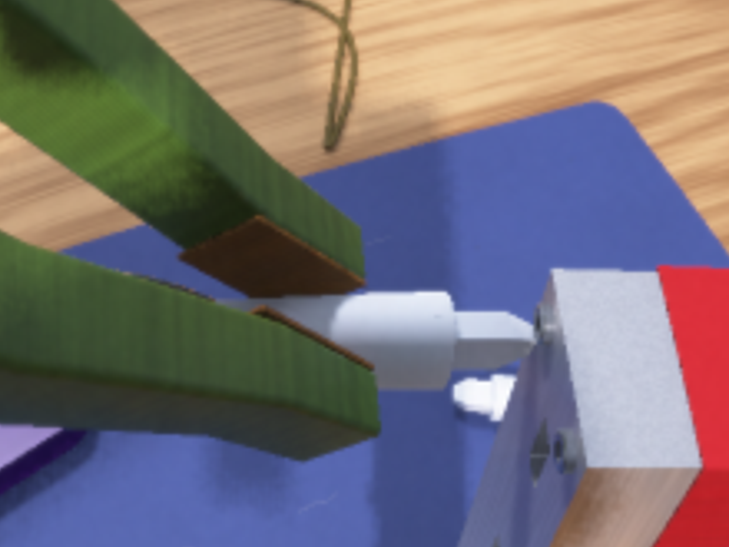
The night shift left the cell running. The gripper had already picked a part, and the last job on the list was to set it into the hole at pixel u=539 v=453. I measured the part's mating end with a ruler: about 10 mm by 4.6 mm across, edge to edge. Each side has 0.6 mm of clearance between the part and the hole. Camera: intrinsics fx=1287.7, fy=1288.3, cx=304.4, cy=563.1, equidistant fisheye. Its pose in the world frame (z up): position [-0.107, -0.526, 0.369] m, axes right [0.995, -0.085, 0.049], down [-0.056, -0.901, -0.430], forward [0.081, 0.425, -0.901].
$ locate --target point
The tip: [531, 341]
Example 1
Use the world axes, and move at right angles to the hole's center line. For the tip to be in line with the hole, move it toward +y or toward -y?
-y
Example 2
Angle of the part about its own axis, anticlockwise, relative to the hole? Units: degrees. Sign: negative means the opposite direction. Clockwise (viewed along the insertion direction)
-8
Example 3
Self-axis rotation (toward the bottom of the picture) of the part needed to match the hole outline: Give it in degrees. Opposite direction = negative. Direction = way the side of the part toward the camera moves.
-8
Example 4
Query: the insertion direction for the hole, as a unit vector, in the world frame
[1.00, -0.04, 0.00]
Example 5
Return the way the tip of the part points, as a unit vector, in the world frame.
[1.00, 0.00, -0.04]
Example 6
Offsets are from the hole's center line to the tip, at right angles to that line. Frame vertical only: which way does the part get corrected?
Toward the bottom
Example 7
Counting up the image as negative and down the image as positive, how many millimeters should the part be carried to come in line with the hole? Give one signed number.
+16.2 mm
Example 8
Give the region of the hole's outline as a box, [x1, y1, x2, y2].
[529, 415, 550, 489]
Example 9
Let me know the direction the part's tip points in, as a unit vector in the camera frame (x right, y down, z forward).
[0.99, -0.04, 0.11]
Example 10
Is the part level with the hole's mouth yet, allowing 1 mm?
Yes
